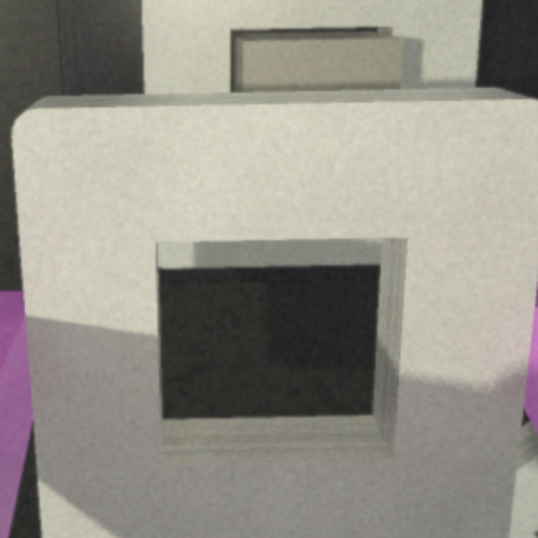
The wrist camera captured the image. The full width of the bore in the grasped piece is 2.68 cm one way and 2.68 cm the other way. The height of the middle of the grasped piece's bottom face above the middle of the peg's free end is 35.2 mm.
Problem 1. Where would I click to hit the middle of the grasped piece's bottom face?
(268,319)
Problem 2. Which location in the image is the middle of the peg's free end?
(320,119)
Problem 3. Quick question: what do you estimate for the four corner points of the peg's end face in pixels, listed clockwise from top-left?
(243,41), (403,38), (394,194), (242,197)
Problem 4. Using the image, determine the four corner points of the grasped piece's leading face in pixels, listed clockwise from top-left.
(27,96), (516,86), (475,510), (56,518)
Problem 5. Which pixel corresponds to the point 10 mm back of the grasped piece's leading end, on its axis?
(278,353)
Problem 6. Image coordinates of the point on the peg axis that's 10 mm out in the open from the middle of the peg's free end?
(332,130)
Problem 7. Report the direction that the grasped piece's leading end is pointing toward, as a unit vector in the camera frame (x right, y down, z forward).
[-0.01, -0.29, 0.96]
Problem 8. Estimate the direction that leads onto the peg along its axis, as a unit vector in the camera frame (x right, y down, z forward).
[-0.01, -0.29, 0.96]
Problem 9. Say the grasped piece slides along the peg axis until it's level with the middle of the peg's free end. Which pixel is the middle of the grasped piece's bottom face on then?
(245,238)
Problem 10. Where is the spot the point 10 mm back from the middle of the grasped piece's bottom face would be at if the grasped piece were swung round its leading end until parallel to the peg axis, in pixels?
(278,353)
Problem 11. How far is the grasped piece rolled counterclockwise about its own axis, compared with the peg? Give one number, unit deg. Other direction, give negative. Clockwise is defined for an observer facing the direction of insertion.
0
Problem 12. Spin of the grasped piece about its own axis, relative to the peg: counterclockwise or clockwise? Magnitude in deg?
0 deg
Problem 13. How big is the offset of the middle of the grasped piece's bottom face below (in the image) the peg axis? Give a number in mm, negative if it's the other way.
+19
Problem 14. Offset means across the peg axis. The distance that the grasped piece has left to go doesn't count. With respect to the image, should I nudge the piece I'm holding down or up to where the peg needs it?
up
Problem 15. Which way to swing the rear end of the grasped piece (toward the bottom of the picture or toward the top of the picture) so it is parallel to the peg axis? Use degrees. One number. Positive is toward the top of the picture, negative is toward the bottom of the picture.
0
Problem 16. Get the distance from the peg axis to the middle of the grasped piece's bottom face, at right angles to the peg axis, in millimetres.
22 mm
